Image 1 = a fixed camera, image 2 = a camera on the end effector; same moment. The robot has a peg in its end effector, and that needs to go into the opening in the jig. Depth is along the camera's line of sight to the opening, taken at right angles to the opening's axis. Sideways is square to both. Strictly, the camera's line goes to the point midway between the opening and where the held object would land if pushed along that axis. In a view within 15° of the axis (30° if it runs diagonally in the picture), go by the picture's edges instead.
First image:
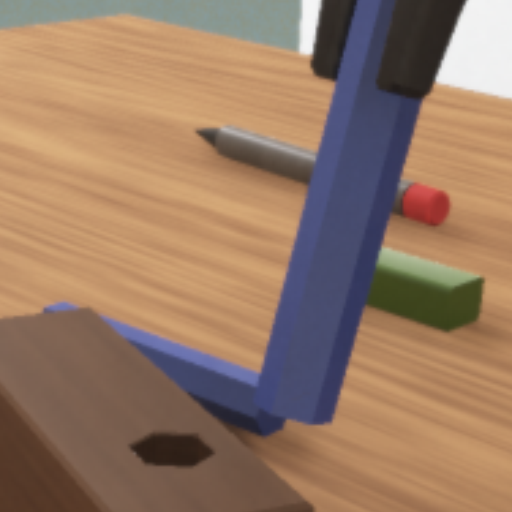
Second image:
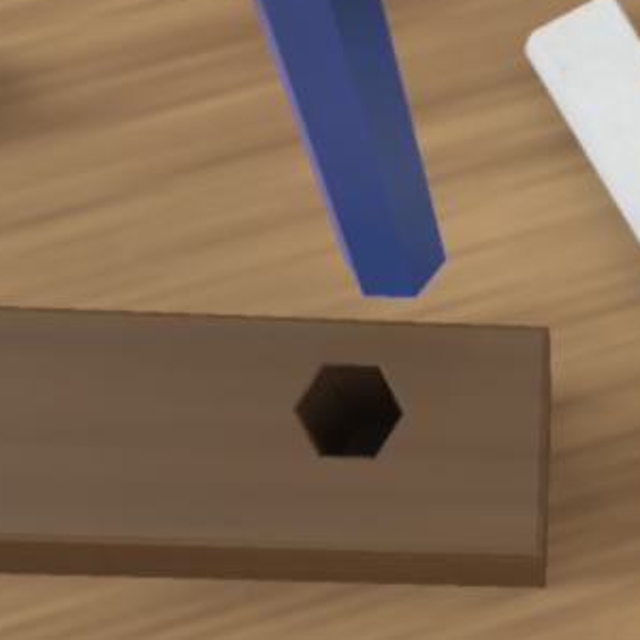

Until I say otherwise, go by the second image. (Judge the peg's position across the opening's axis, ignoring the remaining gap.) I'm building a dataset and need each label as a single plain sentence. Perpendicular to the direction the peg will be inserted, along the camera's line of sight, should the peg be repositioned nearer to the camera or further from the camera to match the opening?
It should be repositioned nearer to the camera.
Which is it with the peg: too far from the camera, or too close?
Too far from the camera, 12.5 mm.
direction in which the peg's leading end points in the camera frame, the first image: [-0.25, 0.91, 0.34]
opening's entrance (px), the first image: (172, 448)
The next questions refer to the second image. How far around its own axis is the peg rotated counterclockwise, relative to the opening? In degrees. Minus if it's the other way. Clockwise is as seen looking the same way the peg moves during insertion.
-1.7
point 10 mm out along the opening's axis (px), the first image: (173, 382)
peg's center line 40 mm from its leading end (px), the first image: (371, 121)
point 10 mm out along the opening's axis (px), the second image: (336, 388)
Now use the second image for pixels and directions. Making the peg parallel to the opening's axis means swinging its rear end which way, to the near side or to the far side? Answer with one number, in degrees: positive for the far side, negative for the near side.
-16.7
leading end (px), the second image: (394, 258)
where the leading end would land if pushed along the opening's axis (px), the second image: (399, 273)
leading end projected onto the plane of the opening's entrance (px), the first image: (290, 444)
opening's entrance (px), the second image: (349, 410)
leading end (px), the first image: (292, 413)
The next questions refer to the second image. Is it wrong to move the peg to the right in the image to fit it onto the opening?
Yes
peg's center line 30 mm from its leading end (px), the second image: (337, 67)
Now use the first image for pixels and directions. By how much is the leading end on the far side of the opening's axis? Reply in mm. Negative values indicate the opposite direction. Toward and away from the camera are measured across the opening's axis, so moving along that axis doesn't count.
2.9
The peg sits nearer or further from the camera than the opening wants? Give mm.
Further, 2.9 mm.
